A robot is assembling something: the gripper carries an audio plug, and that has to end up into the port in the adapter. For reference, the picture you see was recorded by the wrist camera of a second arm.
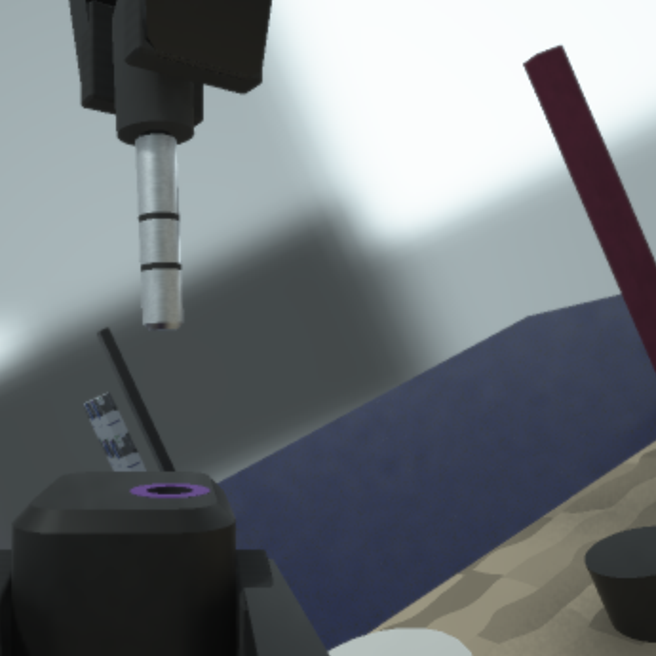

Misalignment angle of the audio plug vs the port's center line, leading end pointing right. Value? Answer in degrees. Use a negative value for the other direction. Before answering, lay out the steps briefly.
Leading end at [163, 329]
30 mm back along its center line: [155, 135]
If it were straight, that would be at [162, 136]
The difference has a component of 7.2 px left
At about 6.47 px/mm, that's 7.2 / 6.47 = 1.1 mm
Its rear end leans asin(1.1 / 30) = 2° that way, so its leading end points right
Answer: 2

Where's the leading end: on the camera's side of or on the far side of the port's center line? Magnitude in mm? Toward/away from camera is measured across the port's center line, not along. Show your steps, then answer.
Leading end at [163, 329], port at [169, 490]
Gap along the axis ≈ 24.1 mm
Pushed straight in, it lands at [163, 484]
Its miss has a component of 6.0 px away from the camera
Scale that way ≈ 1.13 px/mm
Offset = 6.0 / 1.13 = 5.3 mm
Answer: far side, 5.3 mm

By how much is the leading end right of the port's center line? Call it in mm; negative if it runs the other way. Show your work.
Leading end at [163, 329], port at [169, 490]
Gap along the axis ≈ 24.1 mm
Pushed straight in, it lands at [163, 484]
Its miss has a component of 6.0 px left
Scale that way ≈ 6.58 px/mm
Offset = 6.0 / 6.58 = 0.9 mm
Answer: -0.9

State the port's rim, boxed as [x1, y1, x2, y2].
[146, 486, 193, 494]

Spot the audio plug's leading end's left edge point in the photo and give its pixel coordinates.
[149, 330]

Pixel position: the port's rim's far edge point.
[169, 486]

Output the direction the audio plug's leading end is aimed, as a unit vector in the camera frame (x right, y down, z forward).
[0.04, 1.00, 0.03]
